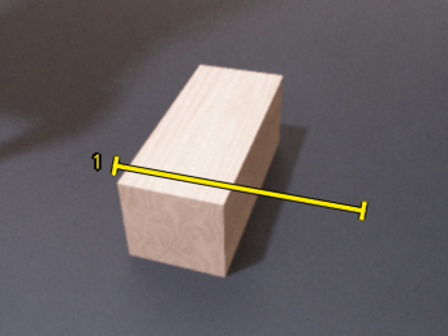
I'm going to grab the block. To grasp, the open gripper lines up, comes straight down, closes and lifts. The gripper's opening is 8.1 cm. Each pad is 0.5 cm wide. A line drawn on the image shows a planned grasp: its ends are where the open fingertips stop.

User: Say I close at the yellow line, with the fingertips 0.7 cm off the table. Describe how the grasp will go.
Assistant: It's held firmly, and lifts cleanly.
